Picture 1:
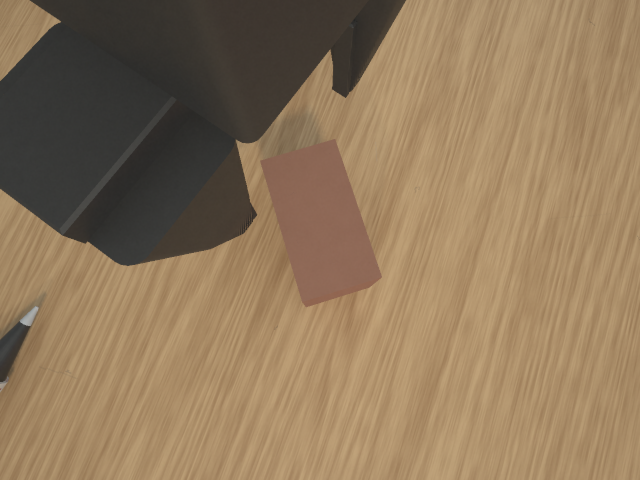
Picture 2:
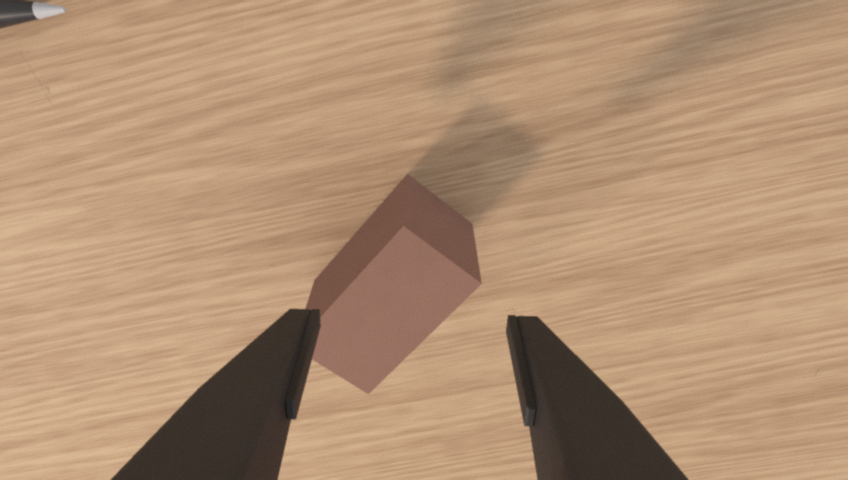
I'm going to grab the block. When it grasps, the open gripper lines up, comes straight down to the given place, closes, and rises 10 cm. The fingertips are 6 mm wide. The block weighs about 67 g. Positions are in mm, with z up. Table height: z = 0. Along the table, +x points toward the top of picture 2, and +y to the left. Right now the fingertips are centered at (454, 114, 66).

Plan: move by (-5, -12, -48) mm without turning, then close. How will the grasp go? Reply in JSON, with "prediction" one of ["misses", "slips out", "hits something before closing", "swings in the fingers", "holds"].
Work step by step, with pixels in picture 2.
Open fingertips: (377, 248) and (523, 253)
Their height above the table: 19 mm
Way in: a finger hits the block at (370, 290).
Answer: {"prediction": "hits something before closing"}

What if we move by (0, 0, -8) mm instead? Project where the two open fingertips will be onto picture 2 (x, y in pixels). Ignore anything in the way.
(324, 301) and (503, 307)

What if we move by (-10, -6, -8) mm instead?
(349, 330) and (522, 336)

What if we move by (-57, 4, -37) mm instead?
(337, 388) and (473, 392)
